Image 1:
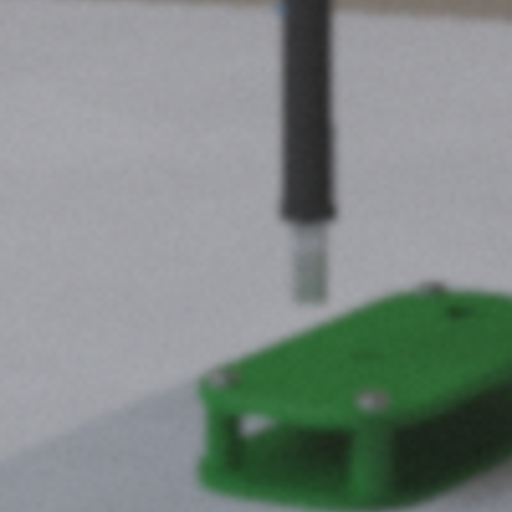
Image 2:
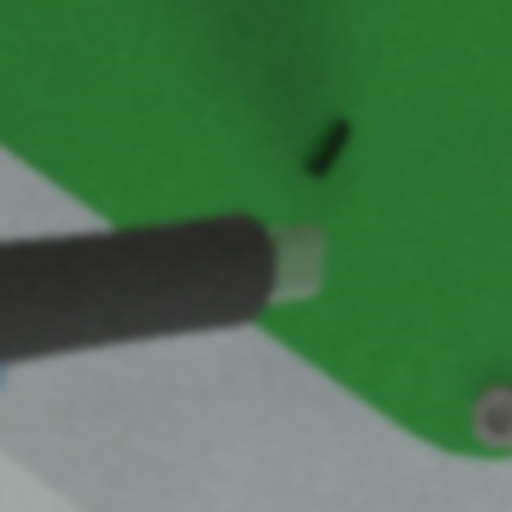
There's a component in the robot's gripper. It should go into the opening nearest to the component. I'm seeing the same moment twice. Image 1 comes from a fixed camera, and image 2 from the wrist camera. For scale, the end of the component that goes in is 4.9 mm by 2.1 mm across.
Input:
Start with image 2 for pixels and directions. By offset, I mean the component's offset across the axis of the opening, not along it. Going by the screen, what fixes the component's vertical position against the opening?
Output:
Bring it higher

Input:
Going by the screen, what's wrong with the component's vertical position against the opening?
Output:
It's low

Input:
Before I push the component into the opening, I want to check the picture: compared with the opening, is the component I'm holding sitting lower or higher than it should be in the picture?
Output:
lower

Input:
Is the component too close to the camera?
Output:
Yes.

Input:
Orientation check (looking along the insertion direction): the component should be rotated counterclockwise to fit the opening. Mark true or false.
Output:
False

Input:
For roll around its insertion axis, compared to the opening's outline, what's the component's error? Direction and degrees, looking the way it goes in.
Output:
Counterclockwise 27.1°
